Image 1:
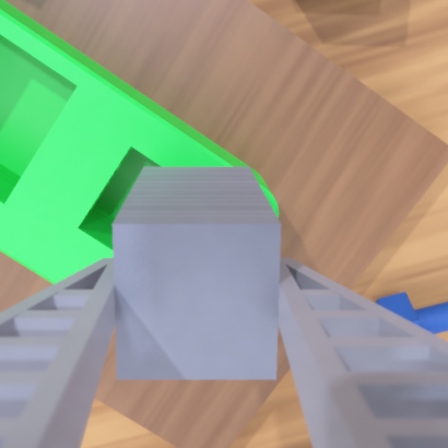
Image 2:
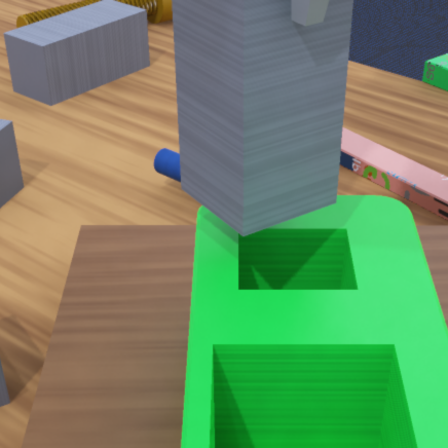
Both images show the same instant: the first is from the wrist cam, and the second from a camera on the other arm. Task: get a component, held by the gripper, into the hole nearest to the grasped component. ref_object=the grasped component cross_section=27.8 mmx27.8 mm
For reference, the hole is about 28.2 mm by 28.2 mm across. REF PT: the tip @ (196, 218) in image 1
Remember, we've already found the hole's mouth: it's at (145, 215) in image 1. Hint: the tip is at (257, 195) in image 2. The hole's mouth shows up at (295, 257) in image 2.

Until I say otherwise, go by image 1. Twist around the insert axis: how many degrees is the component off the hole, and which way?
34.0°, counterclockwise
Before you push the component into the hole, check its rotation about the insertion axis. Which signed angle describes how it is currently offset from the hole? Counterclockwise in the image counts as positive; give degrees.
+34.0°
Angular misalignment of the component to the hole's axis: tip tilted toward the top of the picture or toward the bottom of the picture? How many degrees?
down, 0.5°
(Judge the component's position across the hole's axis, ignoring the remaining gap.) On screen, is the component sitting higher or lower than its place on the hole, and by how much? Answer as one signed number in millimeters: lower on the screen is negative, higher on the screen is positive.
+1.5 mm
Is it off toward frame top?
Yes
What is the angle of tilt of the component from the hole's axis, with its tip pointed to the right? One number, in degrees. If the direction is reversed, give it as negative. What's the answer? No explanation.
0.2
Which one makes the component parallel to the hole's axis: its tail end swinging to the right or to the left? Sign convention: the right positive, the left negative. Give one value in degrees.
0.2
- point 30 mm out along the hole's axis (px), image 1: (137, 242)
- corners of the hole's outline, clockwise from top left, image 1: (130, 146), (214, 201), (160, 280), (77, 228)
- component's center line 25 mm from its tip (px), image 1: (196, 241)
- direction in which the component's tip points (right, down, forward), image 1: [0.00, -0.23, 0.97]
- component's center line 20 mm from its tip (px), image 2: (258, 118)
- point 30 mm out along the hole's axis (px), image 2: (301, 143)
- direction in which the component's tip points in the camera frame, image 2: [0.01, 0.75, 0.66]
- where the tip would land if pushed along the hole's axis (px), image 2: (256, 234)
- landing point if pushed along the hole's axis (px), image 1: (196, 209)
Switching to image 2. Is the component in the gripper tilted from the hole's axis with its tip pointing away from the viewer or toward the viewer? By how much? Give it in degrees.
away, 0.4°
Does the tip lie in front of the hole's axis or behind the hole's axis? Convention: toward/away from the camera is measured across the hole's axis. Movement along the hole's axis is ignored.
behind
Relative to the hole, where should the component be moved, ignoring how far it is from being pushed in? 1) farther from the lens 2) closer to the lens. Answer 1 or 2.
2
